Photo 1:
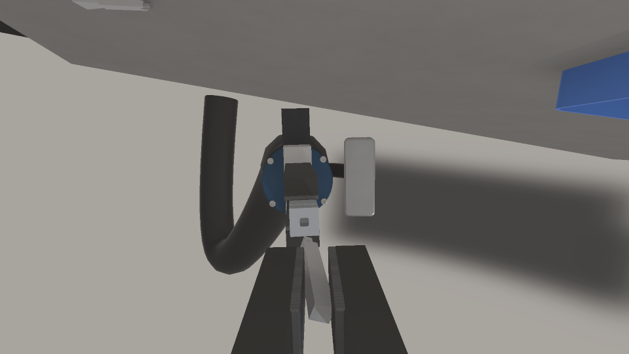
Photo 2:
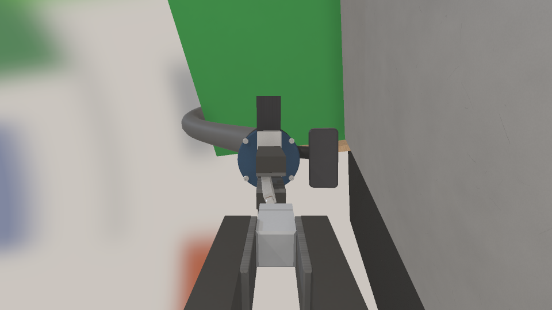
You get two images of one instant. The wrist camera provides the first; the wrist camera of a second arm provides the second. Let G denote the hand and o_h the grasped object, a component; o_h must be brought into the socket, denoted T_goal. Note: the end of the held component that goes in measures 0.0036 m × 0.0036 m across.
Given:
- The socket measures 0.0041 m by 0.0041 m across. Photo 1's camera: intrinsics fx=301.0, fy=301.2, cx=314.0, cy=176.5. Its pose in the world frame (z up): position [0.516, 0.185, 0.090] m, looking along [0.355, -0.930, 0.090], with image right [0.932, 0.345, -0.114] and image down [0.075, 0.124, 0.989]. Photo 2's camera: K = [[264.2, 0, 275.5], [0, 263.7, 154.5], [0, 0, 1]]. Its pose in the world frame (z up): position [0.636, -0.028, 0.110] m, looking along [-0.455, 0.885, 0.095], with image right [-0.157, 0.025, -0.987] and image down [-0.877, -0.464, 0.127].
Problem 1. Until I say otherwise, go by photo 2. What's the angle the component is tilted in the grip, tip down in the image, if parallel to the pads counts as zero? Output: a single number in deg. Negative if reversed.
6
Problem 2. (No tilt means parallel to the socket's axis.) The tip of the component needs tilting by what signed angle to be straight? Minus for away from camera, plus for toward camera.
+2°
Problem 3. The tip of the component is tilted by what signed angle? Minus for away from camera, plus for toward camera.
-2°
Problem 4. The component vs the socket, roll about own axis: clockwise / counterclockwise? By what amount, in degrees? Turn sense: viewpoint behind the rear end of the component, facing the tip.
Hard to tell from this view: somewhere between 35° clockwise and 5° clockwise. A closer look or another angle would help.
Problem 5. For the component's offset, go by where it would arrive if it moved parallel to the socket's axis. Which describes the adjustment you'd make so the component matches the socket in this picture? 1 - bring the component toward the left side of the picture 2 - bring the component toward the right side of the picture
2
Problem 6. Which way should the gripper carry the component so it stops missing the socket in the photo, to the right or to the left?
It should carry it to the right.
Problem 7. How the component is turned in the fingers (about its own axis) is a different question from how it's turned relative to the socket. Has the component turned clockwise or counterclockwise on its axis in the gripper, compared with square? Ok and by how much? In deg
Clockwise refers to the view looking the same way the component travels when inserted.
Hard to tell from this view: probably between 31° clockwise and 1° clockwise. A closer look or another angle would help.
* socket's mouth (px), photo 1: (304, 222)
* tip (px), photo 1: (306, 240)
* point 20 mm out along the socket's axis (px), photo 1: (306, 238)
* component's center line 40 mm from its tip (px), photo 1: (320, 306)
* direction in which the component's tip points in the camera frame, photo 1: [-0.12, -0.25, 0.96]
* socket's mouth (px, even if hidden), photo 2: (276, 218)
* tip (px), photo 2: (270, 203)
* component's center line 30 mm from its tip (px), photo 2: (266, 181)
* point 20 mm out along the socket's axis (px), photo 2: (276, 200)
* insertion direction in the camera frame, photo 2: [0.00, 0.21, -0.98]
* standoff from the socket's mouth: 15.9 mm
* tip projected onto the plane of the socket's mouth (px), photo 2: (269, 217)
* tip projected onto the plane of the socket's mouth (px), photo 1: (305, 227)
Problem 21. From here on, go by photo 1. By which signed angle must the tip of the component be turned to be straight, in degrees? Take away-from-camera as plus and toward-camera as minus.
+5°
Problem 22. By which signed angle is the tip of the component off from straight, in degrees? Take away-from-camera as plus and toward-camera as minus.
-5°
